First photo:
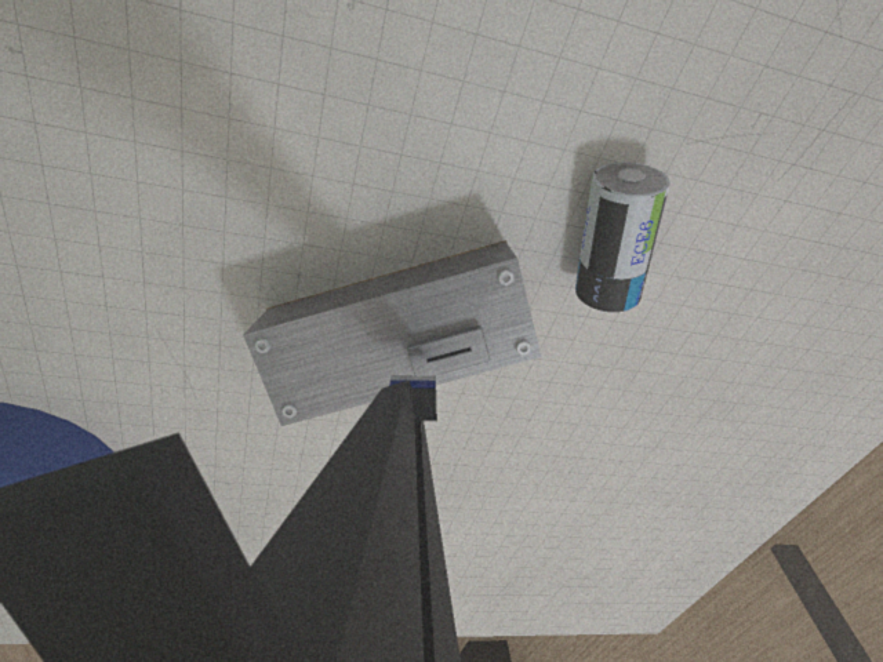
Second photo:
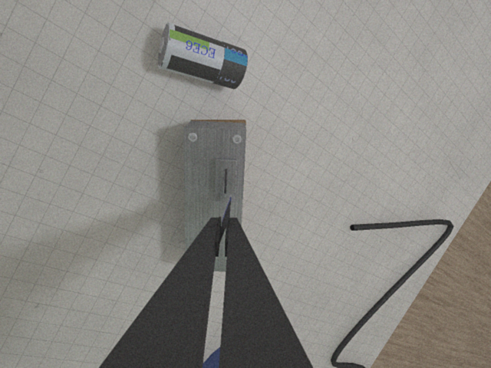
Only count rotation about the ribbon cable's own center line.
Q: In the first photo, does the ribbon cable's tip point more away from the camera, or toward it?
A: away
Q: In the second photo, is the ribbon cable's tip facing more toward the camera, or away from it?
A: away
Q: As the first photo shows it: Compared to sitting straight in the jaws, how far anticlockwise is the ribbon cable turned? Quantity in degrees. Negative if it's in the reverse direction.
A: -19
